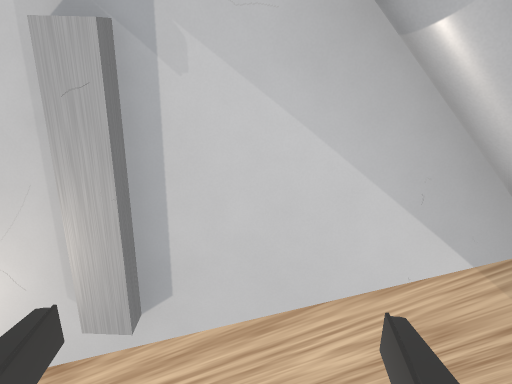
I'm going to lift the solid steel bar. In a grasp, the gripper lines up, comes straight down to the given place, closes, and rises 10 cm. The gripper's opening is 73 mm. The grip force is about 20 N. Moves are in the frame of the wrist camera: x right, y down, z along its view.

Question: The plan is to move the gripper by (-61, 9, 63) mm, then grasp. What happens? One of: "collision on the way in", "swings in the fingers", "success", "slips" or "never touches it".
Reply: never touches it
